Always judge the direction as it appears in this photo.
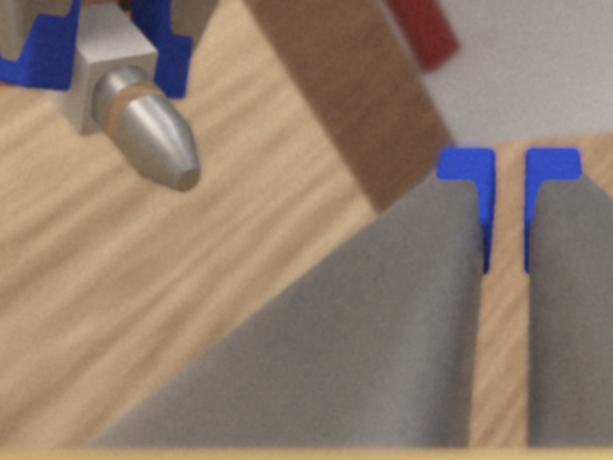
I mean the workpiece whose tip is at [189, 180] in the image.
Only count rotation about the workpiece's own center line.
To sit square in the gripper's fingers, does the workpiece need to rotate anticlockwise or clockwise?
clockwise
